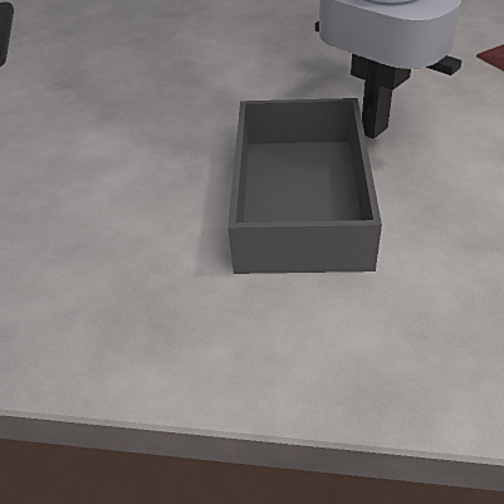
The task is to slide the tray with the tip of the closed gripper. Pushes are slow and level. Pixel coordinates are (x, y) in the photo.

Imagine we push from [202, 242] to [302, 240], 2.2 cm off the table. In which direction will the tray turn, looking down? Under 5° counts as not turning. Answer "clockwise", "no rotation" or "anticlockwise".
anticlockwise
